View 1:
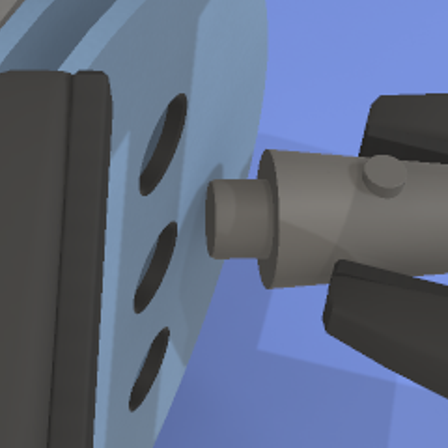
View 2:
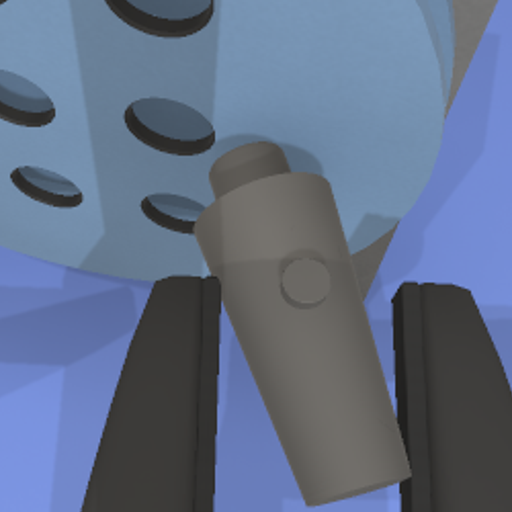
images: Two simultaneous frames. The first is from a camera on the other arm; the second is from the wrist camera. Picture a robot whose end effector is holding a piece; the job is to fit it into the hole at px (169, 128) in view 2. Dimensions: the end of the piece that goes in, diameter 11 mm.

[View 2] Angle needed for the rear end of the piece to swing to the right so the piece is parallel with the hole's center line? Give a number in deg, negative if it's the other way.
-30
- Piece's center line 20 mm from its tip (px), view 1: x=354, y=219
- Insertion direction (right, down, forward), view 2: [0.27, -0.90, 0.34]
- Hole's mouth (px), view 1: x=155, y=267
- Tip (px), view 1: x=210, y=219
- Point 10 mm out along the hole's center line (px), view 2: x=150, y=188
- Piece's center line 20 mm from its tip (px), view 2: x=289, y=292
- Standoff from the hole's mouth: 3 mm
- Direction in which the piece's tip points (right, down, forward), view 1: [-1.00, 0.00, -0.06]
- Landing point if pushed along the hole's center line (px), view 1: x=192, y=211
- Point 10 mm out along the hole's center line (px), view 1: x=224, y=296
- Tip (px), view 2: x=245, y=163
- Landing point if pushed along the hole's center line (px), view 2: x=249, y=147
